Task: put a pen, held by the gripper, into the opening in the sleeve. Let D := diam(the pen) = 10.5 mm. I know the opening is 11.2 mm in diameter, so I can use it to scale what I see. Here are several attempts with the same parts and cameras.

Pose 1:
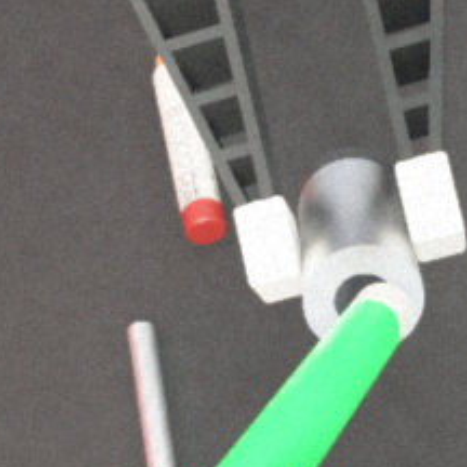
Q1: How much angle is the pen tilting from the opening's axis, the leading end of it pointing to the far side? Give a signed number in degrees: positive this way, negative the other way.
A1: 14

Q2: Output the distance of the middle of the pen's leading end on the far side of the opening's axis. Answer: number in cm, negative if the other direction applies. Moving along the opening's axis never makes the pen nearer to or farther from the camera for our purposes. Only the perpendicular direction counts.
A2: -0.32

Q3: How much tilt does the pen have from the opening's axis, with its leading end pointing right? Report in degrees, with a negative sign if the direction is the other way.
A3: 13
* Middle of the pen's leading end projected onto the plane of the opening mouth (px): [379, 282]
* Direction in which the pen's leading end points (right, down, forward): [0.29, -0.39, 0.87]
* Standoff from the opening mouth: 1.15 cm

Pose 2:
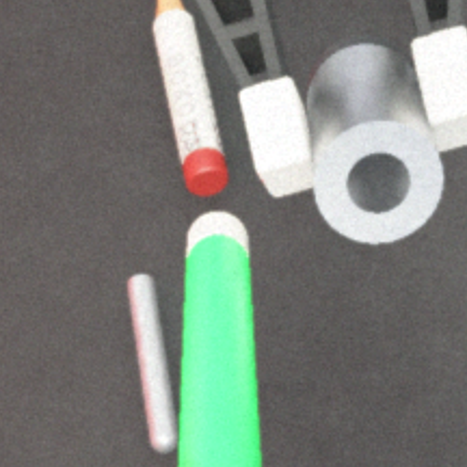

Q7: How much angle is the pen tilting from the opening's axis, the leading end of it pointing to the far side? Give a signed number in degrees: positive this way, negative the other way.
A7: 4

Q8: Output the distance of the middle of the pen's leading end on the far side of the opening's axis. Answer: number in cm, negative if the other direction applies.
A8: 0.73

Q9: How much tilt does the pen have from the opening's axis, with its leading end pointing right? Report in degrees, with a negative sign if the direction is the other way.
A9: -2
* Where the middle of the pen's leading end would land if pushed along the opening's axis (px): [217, 234]
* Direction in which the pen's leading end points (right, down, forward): [0.00, -0.52, 0.85]
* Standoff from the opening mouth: 0.18 cm

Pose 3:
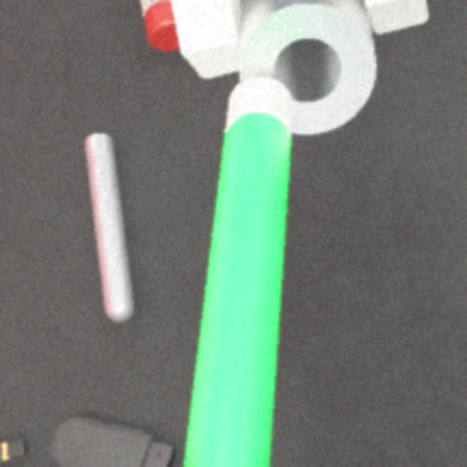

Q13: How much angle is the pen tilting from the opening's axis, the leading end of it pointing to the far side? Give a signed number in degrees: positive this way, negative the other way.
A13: -5

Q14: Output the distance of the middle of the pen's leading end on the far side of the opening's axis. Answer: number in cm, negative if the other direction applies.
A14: 0.51

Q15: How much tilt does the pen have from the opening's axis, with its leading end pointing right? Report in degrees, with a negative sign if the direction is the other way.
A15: 3
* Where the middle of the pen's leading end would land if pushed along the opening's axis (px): [261, 101]
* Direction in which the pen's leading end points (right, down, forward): [0.07, -0.72, 0.69]
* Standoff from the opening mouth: 0.06 cm

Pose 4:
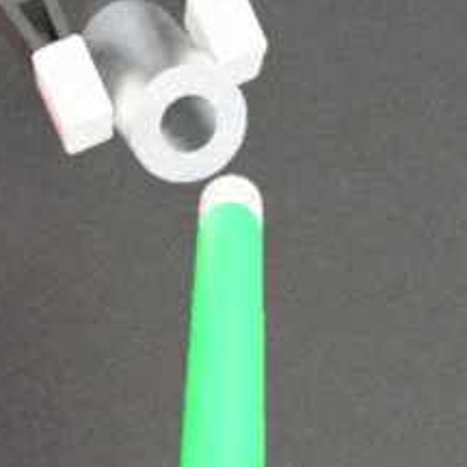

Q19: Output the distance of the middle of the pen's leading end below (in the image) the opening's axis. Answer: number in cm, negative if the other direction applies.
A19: 0.55

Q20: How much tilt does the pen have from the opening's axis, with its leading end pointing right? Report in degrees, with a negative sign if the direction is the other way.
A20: 19
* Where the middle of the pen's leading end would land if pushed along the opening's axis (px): [190, 152]
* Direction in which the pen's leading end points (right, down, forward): [0.02, -0.58, 0.82]
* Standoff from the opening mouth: 2.44 cm

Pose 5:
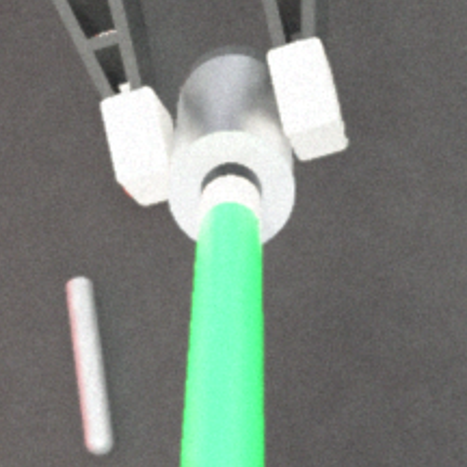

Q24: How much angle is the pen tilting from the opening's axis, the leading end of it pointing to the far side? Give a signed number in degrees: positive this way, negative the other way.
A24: 0

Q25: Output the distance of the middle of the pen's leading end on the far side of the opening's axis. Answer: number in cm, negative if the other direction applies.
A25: 0.00

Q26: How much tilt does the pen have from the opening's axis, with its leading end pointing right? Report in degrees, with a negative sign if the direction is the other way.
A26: 0
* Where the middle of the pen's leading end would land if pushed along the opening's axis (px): [231, 192]
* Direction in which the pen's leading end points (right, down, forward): [0.02, -0.58, 0.82]
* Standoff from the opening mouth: 0.47 cm

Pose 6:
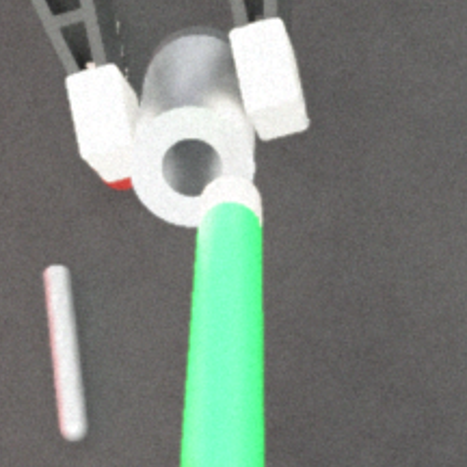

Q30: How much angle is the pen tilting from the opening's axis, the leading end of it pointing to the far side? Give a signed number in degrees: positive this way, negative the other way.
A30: 0

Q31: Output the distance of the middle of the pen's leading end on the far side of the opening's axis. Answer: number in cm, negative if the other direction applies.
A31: 0.14

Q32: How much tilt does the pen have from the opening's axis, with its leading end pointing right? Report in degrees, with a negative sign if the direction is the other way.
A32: 0
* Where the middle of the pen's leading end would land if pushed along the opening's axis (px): [231, 177]
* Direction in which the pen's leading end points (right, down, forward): [0.02, -0.58, 0.82]
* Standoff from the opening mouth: 1.16 cm
